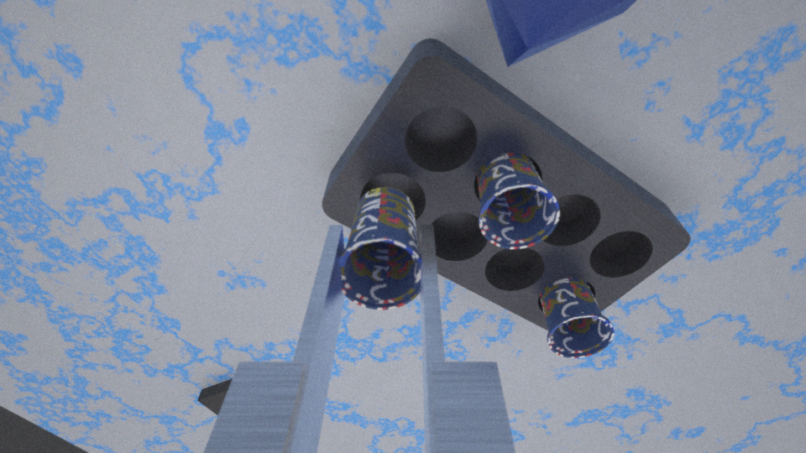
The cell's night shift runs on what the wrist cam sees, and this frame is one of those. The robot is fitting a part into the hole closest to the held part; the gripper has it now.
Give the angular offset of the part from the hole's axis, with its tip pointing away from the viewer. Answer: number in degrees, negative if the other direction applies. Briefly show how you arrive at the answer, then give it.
Tip at (385, 212)
30 mm back along its center line: (382, 257)
If it were straight, that would be at (381, 263)
The difference has a component of 5.6 px toward the viewer
At about 2.25 px/mm, that's 5.6 / 2.25 = 2.5 mm
Its back end leans asin(2.5 / 30) = 5° that way, so its tip points away from the viewer
Answer: 5
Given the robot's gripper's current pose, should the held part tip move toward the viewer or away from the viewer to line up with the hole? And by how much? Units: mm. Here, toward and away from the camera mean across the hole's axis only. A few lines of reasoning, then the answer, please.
Tip at (385, 212), hole at (392, 201)
Gap along the axis ≈ 11.5 mm
Pushed straight in, it lands at (386, 196)
Its miss has a component of 4.8 px toward the viewer
Scale that way ≈ 2.04 px/mm
Offset = 4.8 / 2.04 = 2.4 mm
Answer: 2.4 mm away
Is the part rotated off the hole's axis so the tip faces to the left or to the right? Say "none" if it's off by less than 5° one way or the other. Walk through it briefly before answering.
Tip at (385, 212)
30 mm back along its center line: (382, 257)
If it were straight, that would be at (381, 263)
The difference has a component of 0.1 px to the left
At about 2.98 px/mm, that's 0.1 / 2.98 = 0.0 mm
Its back end leans asin(0.0 / 30) = 0° that way
Answer: none
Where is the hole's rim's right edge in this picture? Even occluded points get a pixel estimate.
(425, 203)
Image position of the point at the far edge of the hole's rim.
(391, 227)
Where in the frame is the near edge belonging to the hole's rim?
(394, 173)
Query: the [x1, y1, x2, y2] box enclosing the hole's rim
[360, 173, 425, 227]
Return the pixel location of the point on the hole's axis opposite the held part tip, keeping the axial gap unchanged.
(391, 217)
